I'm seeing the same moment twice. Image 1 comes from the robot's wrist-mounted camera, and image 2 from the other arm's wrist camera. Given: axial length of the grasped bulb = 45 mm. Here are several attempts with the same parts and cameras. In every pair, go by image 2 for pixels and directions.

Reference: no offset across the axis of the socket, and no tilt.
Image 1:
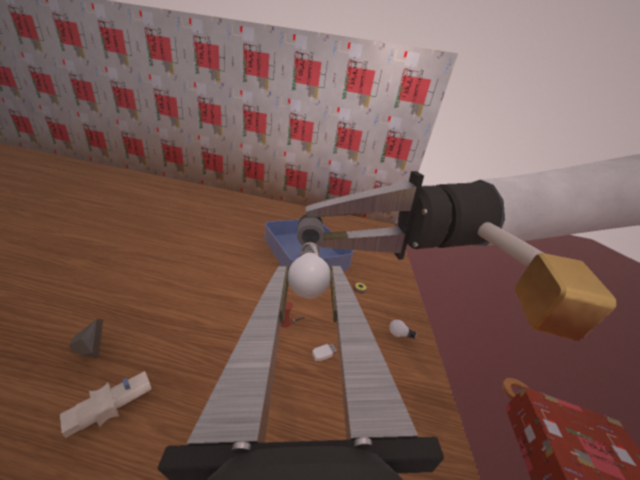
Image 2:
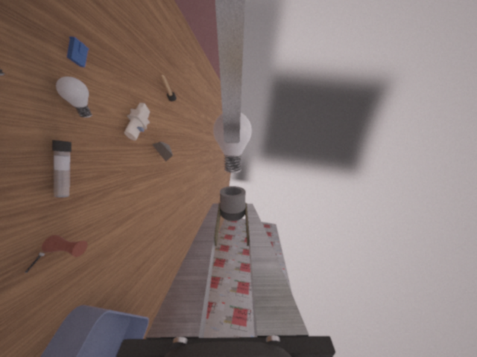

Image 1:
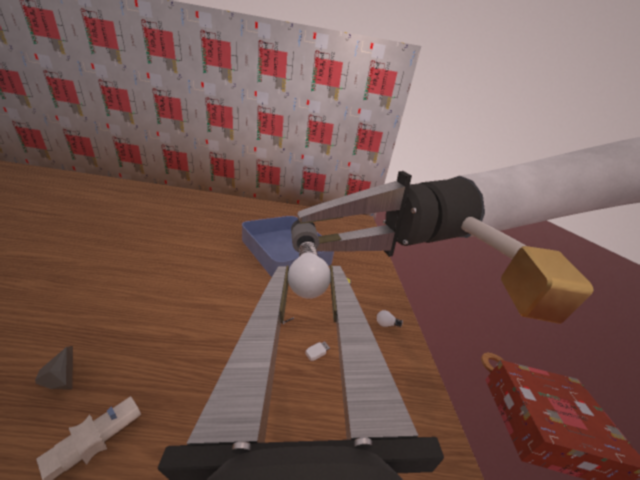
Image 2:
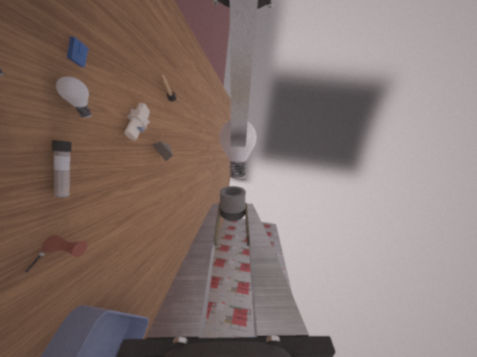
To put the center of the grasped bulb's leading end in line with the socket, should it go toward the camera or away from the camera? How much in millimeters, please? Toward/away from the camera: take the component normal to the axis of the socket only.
Away, 0.2 mm

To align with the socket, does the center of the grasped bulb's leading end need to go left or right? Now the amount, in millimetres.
Left, 4.1 mm

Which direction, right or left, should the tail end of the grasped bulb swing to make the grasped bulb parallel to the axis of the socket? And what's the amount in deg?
0°
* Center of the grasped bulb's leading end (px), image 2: (237,176)
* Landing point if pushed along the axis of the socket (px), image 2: (237,191)

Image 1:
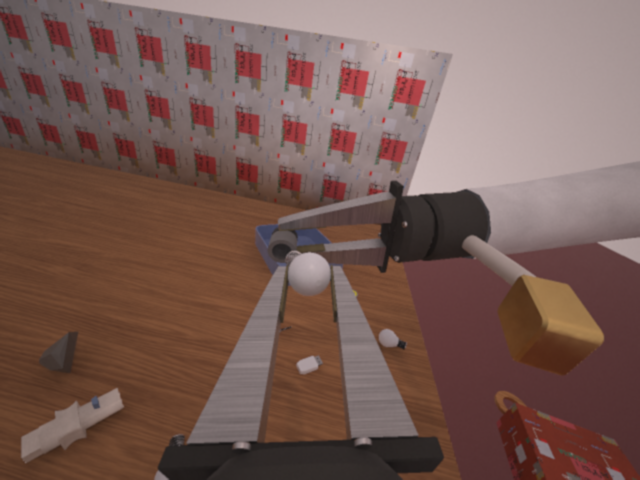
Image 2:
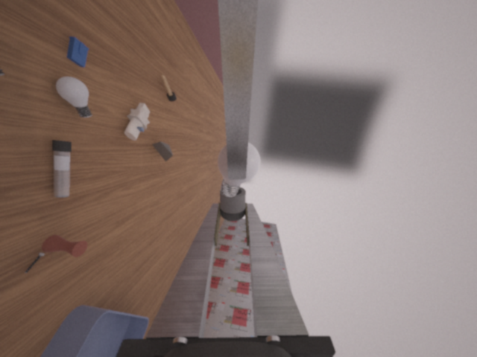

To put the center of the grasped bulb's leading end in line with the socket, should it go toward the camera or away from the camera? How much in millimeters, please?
Away, 9.3 mm

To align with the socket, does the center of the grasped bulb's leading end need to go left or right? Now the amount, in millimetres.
Right, 3.2 mm

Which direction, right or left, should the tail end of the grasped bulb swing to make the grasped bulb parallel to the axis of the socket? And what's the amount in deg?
Left, 13°
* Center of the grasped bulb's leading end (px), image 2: (228,190)
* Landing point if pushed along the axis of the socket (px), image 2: (228,196)

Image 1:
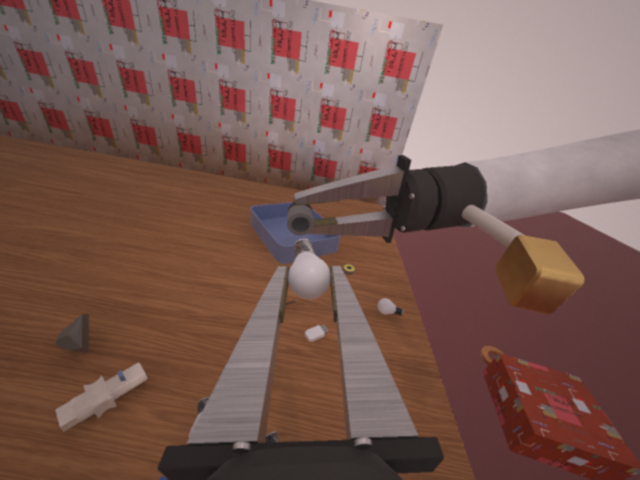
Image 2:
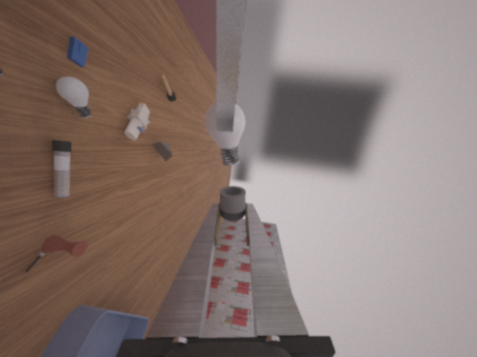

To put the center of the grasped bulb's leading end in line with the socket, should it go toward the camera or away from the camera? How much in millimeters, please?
Away, 1.2 mm

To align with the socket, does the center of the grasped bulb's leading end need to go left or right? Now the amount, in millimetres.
Right, 1.3 mm

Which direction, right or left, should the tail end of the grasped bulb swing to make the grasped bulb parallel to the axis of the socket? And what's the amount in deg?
Right, 7°
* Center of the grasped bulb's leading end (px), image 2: (231,162)
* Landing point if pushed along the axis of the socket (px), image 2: (231,191)

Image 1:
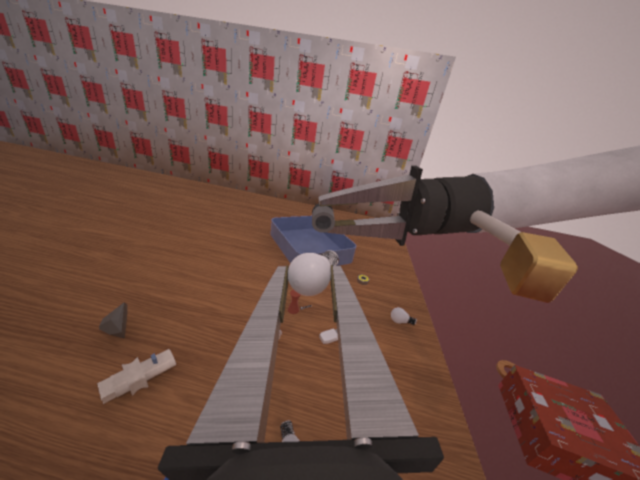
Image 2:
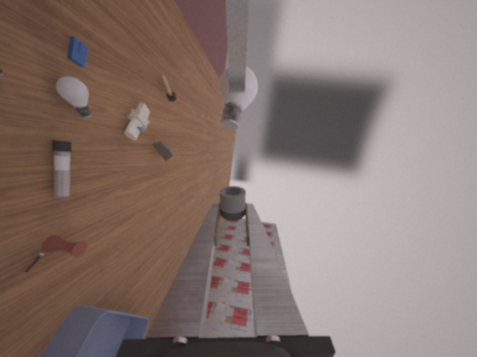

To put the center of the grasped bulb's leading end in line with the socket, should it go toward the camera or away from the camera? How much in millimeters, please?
Away, 4.2 mm

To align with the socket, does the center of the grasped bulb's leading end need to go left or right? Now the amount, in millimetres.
Right, 2.1 mm

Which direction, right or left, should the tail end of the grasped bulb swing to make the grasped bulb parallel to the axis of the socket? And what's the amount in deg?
Left, 13°
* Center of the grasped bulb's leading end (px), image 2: (229,125)
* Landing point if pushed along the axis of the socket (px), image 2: (230,193)
